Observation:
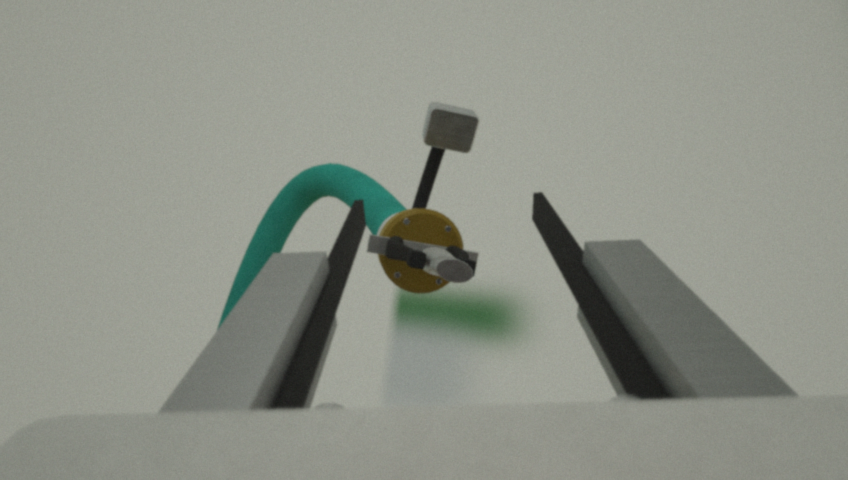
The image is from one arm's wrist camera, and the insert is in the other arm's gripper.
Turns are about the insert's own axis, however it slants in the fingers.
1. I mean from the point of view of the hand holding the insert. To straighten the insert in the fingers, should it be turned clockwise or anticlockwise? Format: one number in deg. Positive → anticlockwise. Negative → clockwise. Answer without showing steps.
-5
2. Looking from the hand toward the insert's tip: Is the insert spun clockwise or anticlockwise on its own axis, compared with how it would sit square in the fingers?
Anticlockwise
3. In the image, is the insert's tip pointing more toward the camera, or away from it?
Toward
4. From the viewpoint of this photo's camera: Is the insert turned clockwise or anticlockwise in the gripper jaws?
Clockwise
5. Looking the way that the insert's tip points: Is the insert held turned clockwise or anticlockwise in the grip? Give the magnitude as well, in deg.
Anticlockwise, 5°
